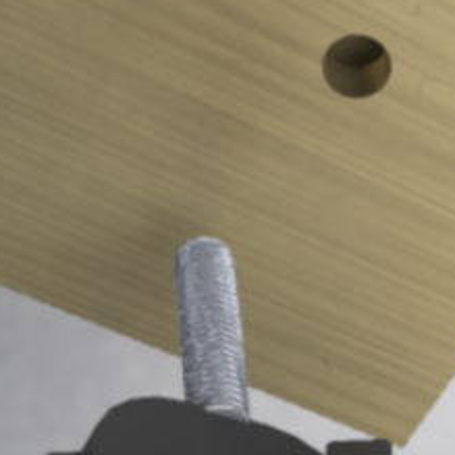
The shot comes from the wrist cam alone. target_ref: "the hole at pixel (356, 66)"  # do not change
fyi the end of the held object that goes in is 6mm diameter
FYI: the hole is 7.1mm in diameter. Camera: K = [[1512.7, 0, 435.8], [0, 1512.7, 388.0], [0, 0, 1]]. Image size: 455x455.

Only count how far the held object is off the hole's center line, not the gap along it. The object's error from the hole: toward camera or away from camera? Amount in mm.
Away from camera, 16.7 mm.
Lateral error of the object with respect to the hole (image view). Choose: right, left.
Left
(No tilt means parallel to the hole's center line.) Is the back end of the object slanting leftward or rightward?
It slants rightward.
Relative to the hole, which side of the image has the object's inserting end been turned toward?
Left
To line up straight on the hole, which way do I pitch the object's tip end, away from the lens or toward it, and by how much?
Away from the lens, 6°
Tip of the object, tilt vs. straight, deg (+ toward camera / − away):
6°
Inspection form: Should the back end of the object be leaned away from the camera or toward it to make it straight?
The back end should be leaned 6° toward the camera.
